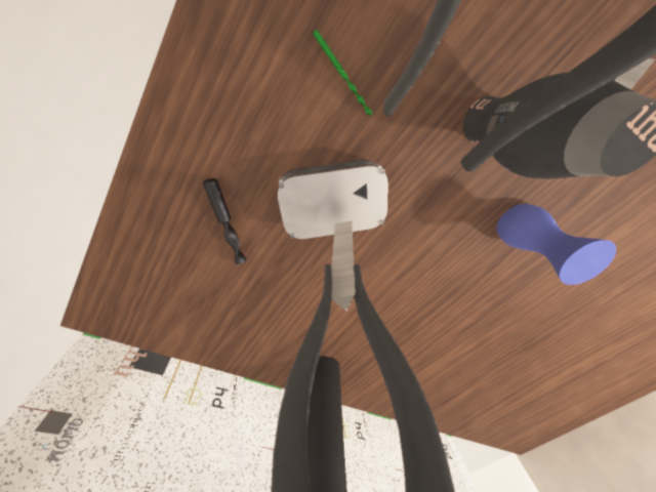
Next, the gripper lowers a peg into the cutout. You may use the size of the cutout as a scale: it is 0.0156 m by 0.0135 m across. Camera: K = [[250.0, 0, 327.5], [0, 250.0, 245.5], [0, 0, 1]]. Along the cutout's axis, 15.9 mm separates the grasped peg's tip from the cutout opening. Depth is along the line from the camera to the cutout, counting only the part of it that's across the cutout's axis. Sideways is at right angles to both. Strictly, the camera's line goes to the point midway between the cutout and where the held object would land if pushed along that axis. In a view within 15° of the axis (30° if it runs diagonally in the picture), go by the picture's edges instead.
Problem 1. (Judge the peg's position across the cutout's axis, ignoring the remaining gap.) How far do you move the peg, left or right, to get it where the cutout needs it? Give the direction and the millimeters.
26.9 mm right
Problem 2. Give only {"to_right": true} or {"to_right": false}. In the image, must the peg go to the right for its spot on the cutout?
{"to_right": true}
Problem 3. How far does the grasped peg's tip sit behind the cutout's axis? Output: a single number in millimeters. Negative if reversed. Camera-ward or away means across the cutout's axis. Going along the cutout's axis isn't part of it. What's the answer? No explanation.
13.3
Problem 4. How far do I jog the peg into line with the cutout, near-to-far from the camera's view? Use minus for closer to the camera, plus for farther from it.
-13.3 mm
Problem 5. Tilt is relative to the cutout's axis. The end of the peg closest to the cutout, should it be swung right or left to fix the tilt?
It should be swung left.
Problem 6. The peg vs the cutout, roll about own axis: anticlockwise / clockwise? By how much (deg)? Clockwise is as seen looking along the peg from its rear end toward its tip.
22° clockwise
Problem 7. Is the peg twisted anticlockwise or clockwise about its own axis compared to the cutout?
Clockwise
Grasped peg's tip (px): [344, 226]
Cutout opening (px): [362, 192]
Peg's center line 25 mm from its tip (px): [344, 241]
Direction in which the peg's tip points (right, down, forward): [0.06, -0.54, 0.84]
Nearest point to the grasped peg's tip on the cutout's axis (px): [366, 198]
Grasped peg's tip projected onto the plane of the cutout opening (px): [341, 218]
